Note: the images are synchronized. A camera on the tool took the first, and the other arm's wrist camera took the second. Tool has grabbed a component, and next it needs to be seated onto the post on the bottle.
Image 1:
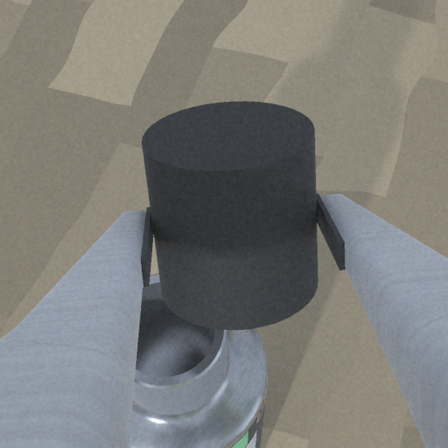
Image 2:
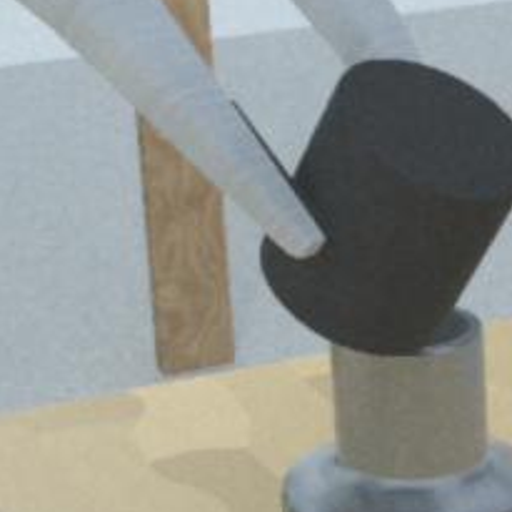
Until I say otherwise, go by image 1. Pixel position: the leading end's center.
(239, 283)

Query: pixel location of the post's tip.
(165, 327)

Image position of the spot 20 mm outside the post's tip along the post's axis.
(156, 286)

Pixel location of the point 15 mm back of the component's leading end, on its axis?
(233, 210)

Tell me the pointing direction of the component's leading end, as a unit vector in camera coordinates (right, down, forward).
[0.07, 0.88, 0.47]

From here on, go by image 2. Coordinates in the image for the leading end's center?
(351, 282)

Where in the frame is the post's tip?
(405, 326)

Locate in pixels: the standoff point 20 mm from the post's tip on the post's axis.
(399, 196)

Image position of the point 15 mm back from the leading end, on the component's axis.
(392, 205)

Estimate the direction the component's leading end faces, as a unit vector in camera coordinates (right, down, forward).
[-0.32, 0.75, 0.58]

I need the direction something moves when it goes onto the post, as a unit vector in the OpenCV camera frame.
[0.08, 0.97, 0.22]

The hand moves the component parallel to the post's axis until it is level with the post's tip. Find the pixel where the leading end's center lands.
(355, 358)

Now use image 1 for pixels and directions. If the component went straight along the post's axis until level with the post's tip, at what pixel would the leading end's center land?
(239, 306)

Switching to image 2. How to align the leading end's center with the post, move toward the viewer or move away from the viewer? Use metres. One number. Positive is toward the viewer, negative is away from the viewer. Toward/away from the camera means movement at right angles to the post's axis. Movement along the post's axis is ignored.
-0.0126

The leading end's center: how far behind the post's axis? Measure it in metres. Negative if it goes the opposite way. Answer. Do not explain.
-0.0126

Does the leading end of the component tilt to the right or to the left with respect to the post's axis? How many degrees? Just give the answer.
25° left

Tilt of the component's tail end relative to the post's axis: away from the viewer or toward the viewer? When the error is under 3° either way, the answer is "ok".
Toward
